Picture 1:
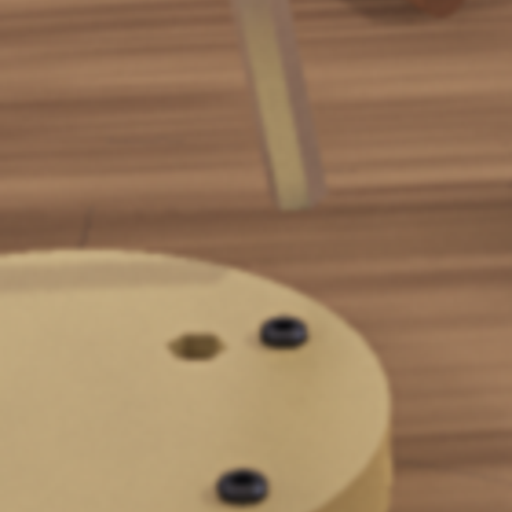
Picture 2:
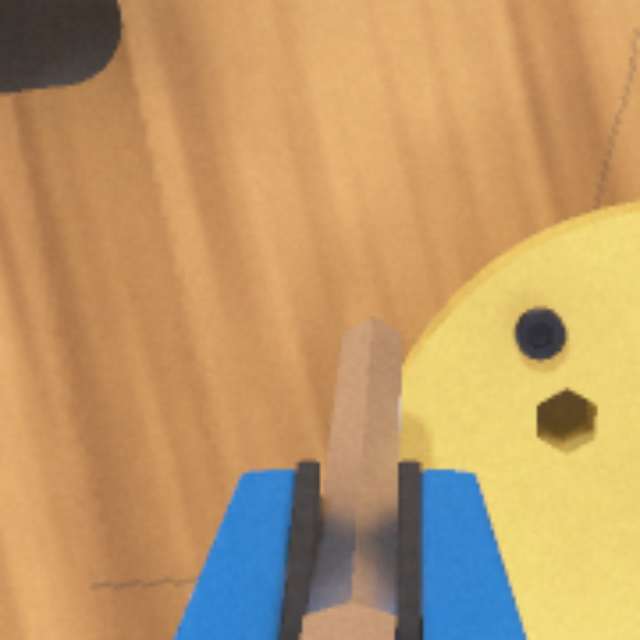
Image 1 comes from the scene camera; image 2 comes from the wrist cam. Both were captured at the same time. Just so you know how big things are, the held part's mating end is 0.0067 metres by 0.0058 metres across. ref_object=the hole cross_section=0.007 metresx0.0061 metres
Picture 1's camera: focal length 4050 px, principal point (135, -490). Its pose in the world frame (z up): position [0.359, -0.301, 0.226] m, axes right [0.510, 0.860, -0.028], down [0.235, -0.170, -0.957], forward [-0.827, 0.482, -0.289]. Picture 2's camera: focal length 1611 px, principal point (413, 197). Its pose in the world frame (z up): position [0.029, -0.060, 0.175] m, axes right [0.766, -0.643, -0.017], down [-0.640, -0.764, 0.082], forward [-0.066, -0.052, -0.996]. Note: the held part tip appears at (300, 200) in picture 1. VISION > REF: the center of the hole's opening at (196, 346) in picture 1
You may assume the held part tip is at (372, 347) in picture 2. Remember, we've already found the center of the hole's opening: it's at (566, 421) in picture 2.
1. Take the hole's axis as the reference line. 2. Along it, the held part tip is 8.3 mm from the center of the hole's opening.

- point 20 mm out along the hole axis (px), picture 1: (192, 180)
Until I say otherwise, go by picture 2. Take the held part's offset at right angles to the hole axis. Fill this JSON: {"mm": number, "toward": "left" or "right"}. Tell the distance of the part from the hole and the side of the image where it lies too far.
{"mm": 19.8, "toward": "left"}
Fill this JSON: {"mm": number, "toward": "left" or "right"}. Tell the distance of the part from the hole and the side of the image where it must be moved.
{"mm": 19.8, "toward": "right"}
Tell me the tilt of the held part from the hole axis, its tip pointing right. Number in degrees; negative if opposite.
-1
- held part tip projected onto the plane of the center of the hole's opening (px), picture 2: (376, 333)
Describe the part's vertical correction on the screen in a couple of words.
Move it down
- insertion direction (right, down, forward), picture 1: [0.03, 0.96, 0.29]
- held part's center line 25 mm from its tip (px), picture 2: (365, 449)
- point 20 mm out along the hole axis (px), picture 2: (584, 469)
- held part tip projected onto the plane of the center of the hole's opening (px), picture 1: (301, 266)
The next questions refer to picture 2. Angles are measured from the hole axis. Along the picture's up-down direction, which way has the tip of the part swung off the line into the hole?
Upward
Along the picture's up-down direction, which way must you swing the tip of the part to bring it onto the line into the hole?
Downward
